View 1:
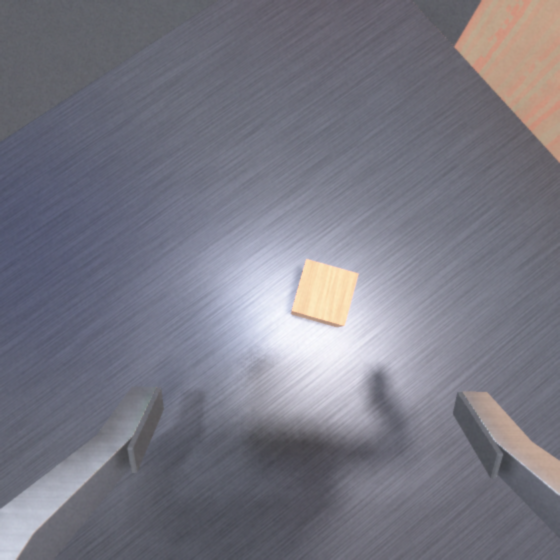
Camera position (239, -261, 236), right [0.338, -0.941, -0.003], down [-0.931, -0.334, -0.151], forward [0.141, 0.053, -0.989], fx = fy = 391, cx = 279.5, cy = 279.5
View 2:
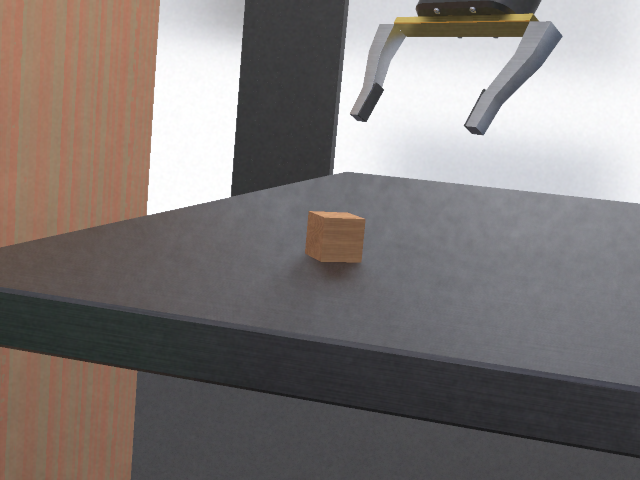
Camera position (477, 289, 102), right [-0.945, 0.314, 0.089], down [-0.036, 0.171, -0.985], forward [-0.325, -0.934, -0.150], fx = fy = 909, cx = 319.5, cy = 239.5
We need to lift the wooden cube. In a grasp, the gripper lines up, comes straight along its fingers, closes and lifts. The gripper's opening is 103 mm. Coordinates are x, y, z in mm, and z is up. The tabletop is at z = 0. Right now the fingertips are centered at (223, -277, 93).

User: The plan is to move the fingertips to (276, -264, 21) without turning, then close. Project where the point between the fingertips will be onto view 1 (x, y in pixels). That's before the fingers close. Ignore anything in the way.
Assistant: (308, 278)

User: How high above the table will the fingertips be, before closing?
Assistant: 21 mm

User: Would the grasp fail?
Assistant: No

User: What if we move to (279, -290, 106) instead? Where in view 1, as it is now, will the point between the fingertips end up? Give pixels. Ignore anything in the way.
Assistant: (400, 257)

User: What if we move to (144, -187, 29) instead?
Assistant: (76, 471)

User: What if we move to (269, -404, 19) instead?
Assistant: (548, 376)

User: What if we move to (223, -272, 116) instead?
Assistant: (295, 405)
